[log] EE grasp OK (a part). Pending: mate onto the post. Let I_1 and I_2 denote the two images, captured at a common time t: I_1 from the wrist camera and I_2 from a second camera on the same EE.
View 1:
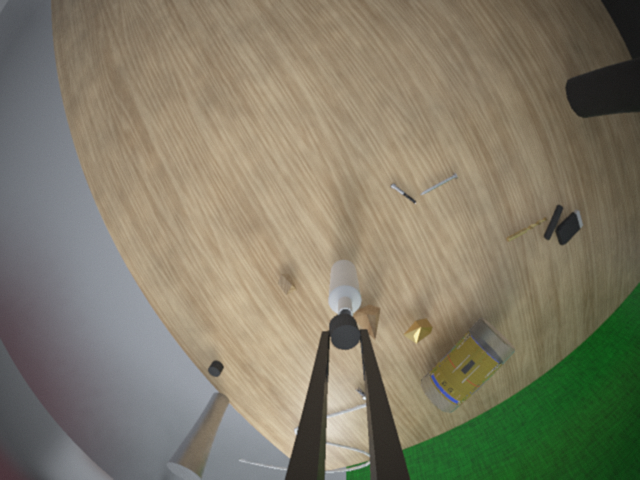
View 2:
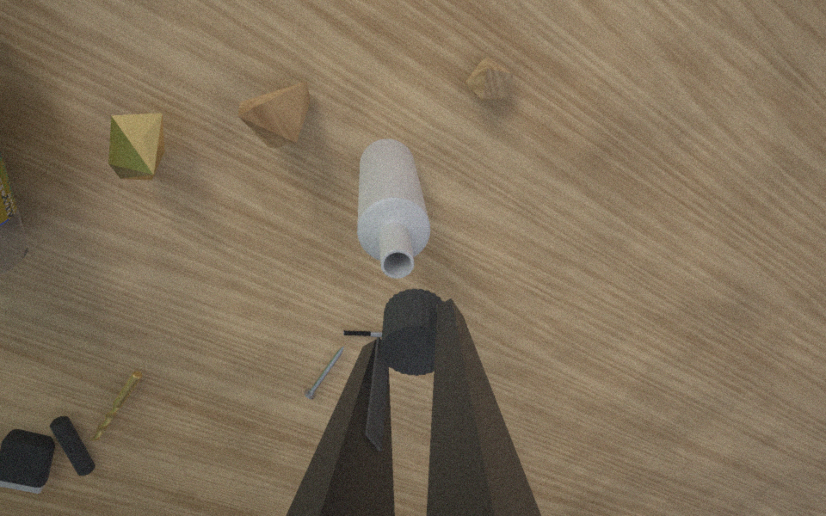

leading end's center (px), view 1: (342, 325)
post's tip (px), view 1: (345, 314)
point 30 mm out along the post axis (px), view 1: (346, 336)
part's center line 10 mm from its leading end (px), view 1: (344, 333)
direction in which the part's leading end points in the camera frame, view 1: [-0.06, -0.21, 0.98]
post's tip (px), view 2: (397, 264)
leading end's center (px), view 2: (415, 313)
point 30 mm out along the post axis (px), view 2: (403, 320)
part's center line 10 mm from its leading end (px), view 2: (415, 337)
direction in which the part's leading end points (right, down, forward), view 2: [0.01, -0.57, 0.82]
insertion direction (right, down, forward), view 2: [-0.08, -0.51, 0.85]
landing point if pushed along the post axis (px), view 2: (409, 270)
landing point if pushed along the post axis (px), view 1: (342, 309)
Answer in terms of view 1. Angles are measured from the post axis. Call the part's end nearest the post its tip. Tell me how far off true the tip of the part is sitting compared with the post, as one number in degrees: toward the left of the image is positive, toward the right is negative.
6°
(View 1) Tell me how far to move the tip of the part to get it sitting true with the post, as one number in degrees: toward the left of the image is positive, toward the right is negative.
-6°
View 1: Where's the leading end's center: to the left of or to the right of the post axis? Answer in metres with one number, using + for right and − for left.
-0.0020
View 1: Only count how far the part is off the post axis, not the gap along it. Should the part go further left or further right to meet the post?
right
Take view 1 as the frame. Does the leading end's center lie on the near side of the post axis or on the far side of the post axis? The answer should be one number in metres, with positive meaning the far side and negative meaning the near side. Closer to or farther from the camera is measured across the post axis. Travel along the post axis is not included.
-0.0043
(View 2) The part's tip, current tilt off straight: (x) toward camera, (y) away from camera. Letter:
x
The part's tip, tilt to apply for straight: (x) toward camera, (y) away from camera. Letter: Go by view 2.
y
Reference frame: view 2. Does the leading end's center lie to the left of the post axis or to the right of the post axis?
right
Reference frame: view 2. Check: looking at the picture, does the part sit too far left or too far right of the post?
Too far right
